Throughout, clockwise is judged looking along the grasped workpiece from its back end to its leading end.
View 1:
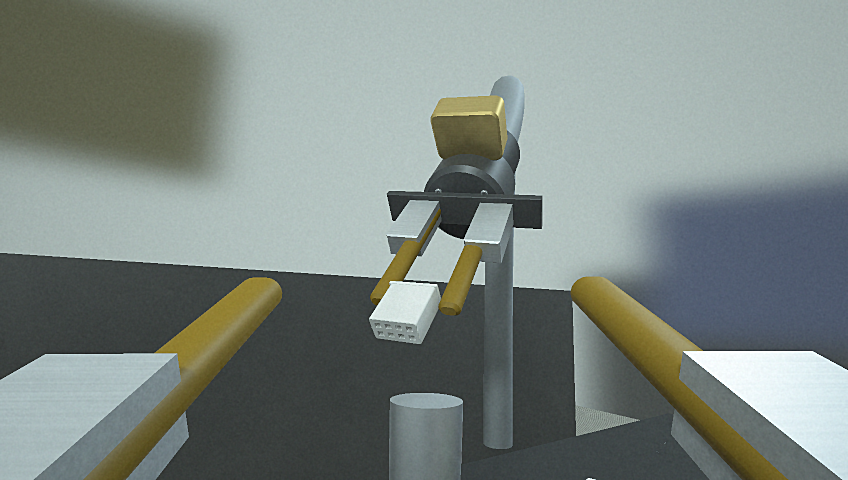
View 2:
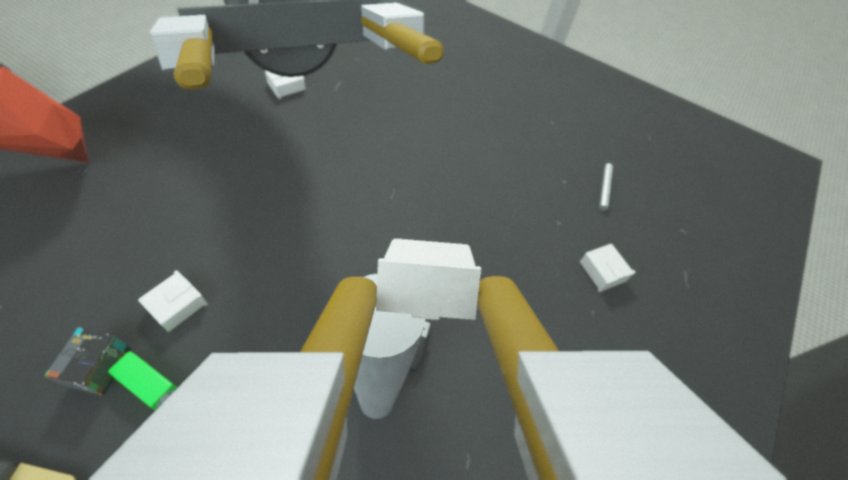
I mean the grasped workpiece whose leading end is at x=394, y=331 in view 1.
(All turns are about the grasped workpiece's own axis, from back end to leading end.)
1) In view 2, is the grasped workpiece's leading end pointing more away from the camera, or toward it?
Away
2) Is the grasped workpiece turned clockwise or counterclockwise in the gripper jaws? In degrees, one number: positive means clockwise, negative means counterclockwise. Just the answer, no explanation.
4
